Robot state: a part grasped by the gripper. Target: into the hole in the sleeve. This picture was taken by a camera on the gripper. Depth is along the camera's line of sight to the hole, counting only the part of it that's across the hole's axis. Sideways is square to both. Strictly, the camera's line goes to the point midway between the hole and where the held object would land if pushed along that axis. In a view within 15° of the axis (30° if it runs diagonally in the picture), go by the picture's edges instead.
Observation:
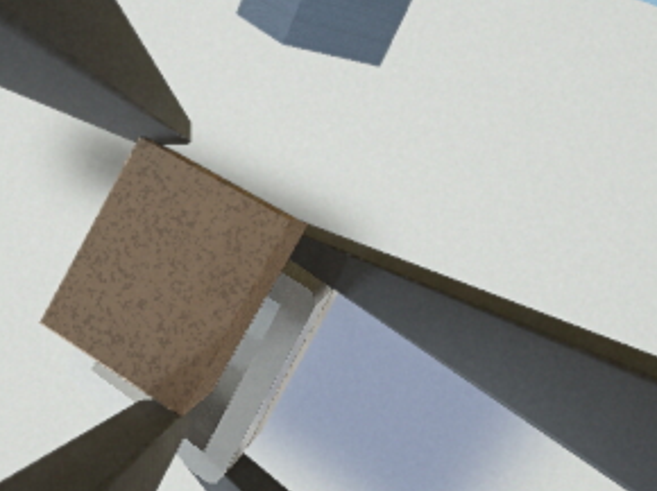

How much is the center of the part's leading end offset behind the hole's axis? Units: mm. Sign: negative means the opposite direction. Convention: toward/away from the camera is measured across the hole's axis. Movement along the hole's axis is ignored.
-18
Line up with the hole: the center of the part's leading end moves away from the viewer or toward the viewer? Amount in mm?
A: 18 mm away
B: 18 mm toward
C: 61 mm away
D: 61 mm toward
A
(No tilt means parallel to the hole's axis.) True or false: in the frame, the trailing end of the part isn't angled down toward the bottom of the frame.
True
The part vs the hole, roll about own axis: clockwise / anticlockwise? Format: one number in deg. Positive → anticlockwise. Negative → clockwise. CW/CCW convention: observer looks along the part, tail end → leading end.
-0.2
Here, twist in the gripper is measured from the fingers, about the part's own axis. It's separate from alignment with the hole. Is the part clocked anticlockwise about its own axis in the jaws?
no
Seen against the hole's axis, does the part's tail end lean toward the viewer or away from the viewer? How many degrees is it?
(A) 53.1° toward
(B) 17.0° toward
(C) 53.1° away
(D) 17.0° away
B
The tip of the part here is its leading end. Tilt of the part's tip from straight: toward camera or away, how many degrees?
Away, 17.0°
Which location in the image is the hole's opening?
(178, 340)
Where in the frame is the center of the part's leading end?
(194, 270)
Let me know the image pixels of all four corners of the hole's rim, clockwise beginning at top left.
(152, 225), (280, 305), (203, 452), (91, 370)
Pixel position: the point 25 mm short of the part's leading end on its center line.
(162, 273)
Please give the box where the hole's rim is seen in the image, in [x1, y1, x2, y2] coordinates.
[91, 225, 280, 452]
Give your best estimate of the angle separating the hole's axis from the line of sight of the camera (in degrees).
33.8°
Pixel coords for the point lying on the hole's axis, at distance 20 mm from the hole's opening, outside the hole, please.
(136, 369)
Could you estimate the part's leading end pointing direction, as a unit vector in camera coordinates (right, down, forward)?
[0.27, 0.04, 0.96]
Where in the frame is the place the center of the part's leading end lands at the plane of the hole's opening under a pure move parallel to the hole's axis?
(209, 262)
